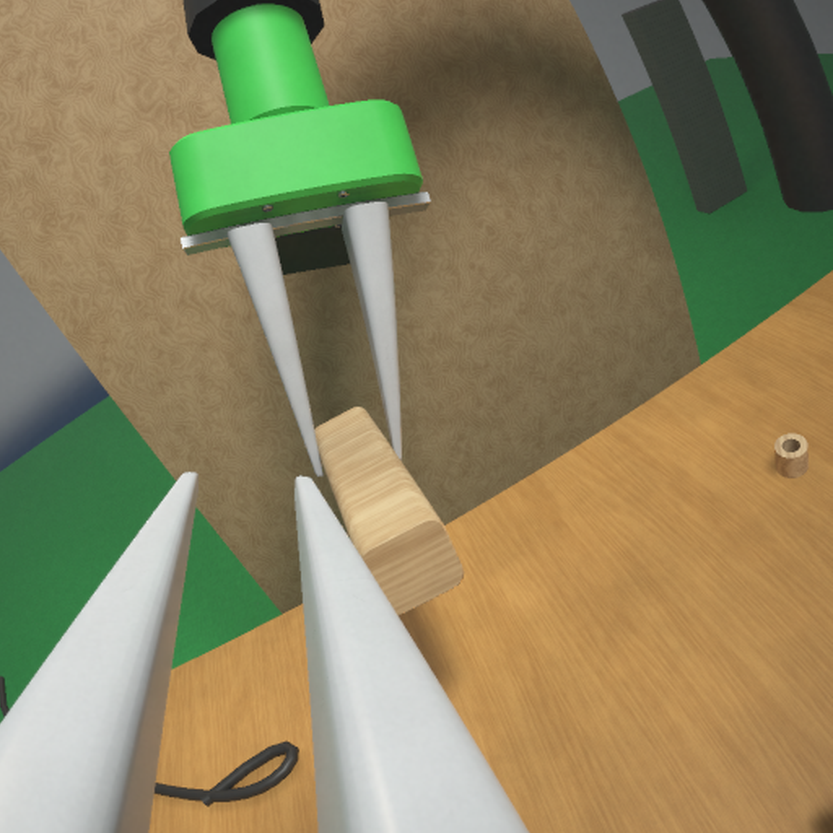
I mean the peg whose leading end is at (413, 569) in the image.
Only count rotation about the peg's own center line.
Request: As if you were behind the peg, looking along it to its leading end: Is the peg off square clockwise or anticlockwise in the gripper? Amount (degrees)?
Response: clockwise, 17°
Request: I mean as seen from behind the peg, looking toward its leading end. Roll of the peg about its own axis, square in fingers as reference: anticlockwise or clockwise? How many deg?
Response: clockwise, 17°
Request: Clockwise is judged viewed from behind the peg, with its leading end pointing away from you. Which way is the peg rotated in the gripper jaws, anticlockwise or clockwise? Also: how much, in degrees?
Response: clockwise, 17°
